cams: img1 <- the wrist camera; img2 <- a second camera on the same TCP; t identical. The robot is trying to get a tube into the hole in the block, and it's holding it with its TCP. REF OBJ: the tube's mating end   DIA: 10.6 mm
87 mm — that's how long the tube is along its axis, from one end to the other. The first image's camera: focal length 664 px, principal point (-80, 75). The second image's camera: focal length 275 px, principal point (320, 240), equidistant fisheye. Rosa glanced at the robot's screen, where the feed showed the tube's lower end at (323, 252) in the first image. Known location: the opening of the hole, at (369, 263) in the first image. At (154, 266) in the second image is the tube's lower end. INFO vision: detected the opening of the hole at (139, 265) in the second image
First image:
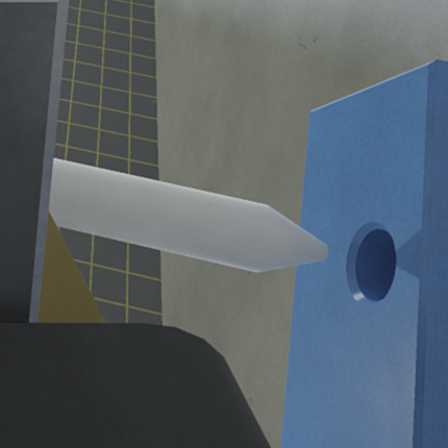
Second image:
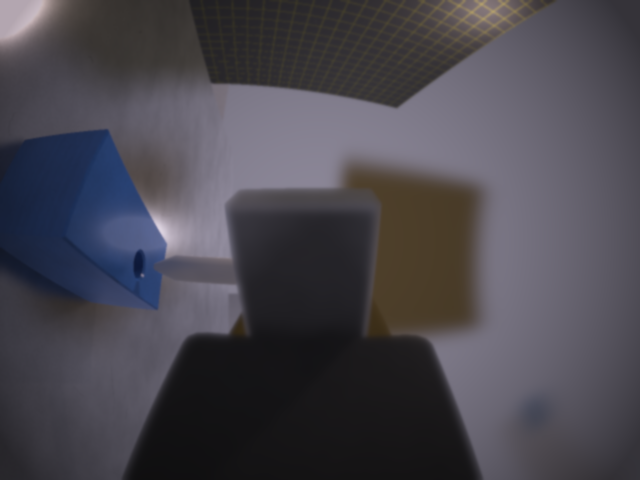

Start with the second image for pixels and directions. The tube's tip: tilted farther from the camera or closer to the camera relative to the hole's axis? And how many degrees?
0°

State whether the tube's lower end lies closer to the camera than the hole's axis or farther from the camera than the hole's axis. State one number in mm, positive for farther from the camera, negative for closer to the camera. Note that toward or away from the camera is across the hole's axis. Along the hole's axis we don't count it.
0.1
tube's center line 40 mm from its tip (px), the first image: (67, 194)
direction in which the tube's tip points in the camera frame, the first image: [0.97, 0.21, -0.11]
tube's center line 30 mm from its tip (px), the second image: (225, 271)
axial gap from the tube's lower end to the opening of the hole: 6.9 mm
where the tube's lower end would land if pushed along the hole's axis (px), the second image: (139, 265)
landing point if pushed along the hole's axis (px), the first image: (369, 262)

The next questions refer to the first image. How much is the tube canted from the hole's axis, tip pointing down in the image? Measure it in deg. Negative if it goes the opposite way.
0
